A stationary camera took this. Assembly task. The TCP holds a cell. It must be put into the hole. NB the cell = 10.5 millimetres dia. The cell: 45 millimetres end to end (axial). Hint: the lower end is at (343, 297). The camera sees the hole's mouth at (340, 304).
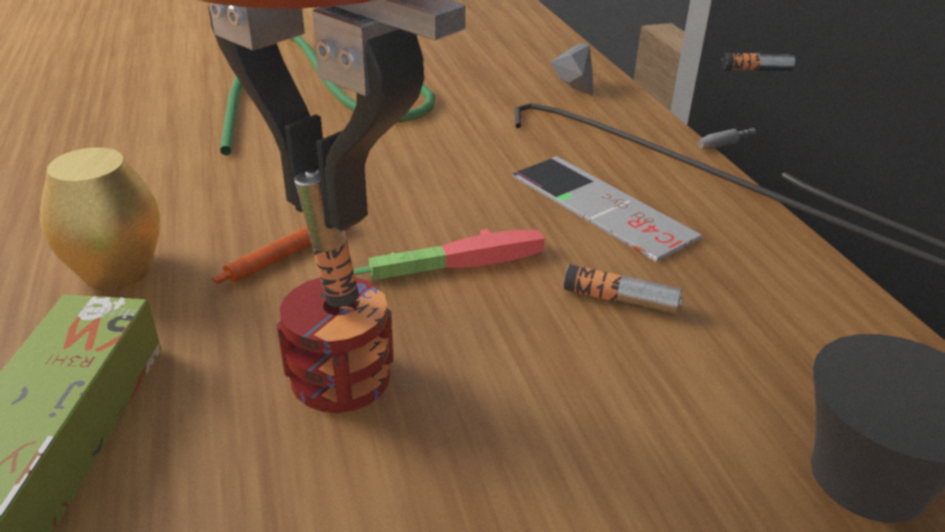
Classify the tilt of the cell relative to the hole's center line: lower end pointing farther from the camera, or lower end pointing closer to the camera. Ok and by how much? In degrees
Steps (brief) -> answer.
Lower end at (343, 297)
30 mm back along its center line: (323, 217)
If it were straight, that would be at (335, 217)
The difference has a component of 2.0 px farther from the camera
At about 1.78 px/mm, that's 2.0 / 1.78 = 1.1 mm
Its upper end leans asin(1.1 / 30) = 2° that way, so its lower end points closer to the camera
Answer: closer, 2°
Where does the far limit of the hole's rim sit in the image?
(339, 294)
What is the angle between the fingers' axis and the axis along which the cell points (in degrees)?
7°
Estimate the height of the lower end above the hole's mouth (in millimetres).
3.4 mm
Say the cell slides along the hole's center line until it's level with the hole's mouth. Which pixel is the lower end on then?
(343, 306)
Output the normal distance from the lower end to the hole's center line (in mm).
1.5 mm
